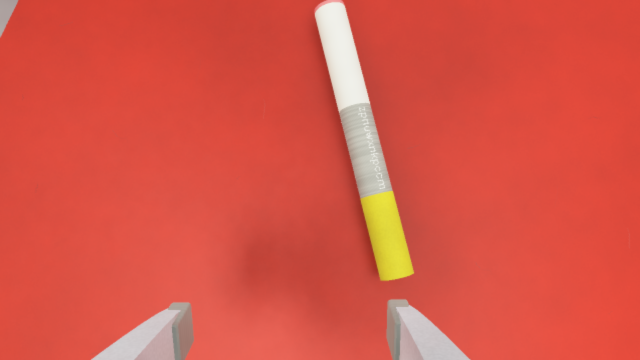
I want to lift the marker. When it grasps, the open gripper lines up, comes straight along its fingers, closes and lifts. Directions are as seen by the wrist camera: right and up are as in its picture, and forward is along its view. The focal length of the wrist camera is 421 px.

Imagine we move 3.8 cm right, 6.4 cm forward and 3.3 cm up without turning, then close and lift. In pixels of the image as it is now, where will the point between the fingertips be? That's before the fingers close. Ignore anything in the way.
(376, 209)

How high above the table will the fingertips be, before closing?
0.8 cm

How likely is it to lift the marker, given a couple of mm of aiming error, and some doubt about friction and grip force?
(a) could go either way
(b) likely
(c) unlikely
b
